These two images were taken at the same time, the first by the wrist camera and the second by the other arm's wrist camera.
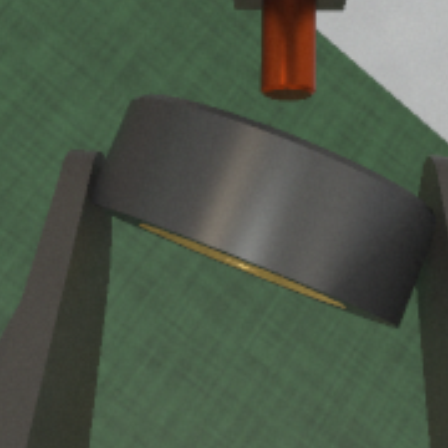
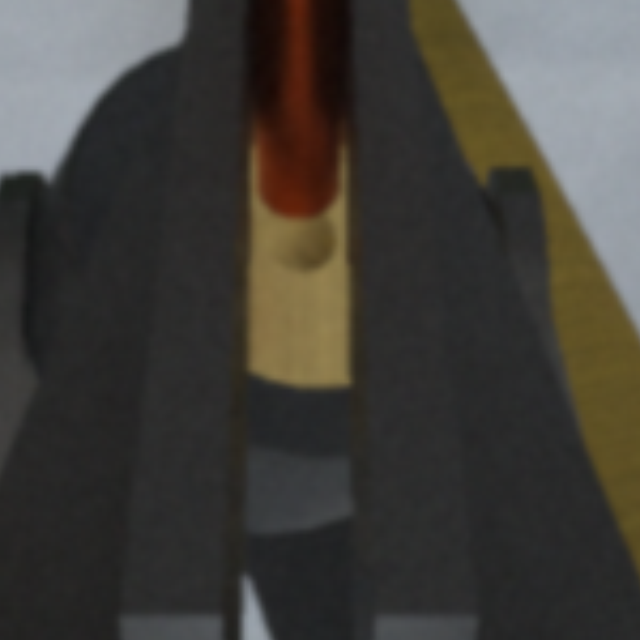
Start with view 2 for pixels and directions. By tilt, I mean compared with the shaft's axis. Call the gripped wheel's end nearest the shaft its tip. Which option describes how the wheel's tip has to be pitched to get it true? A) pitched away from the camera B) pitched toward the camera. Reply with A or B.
A

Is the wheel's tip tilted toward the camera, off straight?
Yes.

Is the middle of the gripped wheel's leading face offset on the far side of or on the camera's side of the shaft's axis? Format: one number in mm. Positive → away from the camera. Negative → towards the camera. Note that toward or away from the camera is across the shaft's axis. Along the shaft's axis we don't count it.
0.7

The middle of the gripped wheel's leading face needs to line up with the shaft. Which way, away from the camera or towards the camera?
towards

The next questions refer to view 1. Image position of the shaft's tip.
(288, 95)

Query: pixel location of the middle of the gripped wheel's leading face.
(285, 159)

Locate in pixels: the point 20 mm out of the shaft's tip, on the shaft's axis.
(285, 267)

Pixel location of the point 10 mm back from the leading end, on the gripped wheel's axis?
(253, 239)

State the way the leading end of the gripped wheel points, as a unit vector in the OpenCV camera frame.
[0.37, -0.92, 0.12]

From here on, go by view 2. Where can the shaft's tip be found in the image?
(298, 186)

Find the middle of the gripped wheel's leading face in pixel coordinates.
(296, 232)

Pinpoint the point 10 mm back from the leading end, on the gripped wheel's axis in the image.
(253, 288)

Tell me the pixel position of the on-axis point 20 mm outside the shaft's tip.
(298, 319)

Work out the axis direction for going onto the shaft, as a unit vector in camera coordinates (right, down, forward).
[0.00, -0.68, -0.74]

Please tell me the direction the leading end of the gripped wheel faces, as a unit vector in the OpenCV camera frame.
[0.36, -0.60, -0.72]

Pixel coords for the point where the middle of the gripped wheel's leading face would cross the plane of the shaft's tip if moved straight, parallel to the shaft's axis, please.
(296, 179)

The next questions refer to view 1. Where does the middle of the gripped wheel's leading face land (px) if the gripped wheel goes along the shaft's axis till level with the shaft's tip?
(286, 96)

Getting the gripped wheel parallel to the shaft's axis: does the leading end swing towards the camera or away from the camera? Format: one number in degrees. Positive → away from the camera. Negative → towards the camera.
2
